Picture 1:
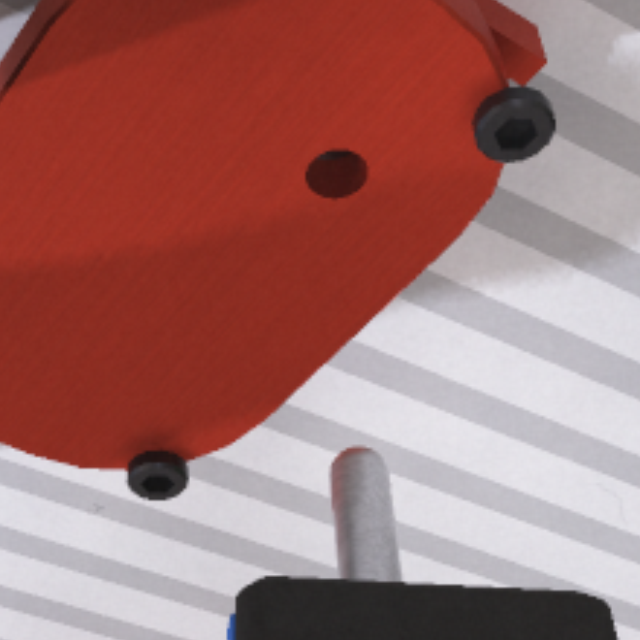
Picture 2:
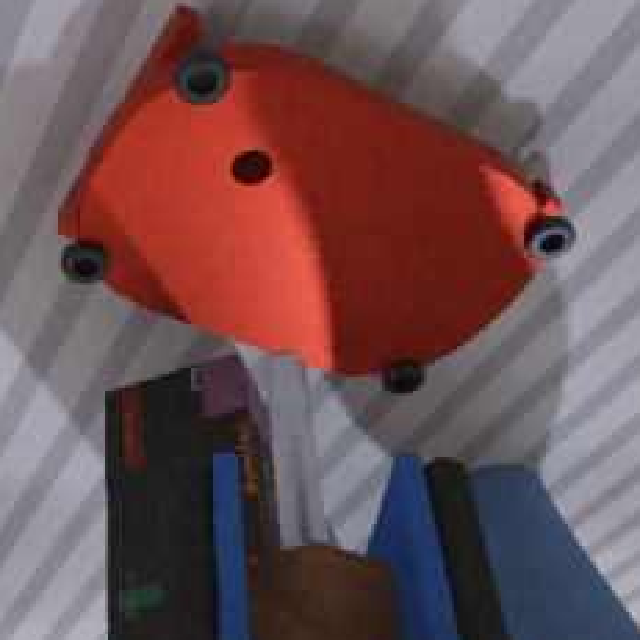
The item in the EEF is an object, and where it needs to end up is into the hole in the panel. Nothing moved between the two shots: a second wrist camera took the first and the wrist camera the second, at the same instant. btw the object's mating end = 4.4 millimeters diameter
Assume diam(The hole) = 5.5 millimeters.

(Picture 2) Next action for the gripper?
Tilt the object's tail end 2.6 degrees right, pivoting on its leading end. Move the object 1.2 mm closer to the camera. Then slide it straight in.
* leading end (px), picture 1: (356, 454)
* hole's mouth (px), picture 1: (336, 174)
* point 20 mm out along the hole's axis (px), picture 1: (357, 338)
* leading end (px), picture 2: (283, 354)
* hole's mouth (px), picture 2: (251, 167)
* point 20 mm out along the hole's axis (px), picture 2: (270, 272)
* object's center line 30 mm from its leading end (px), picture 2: (311, 607)
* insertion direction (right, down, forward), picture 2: [-0.04, -0.74, 0.67]
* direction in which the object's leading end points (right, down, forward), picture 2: [0.00, -0.75, 0.66]
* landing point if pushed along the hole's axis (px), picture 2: (251, 175)
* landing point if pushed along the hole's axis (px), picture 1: (323, 174)
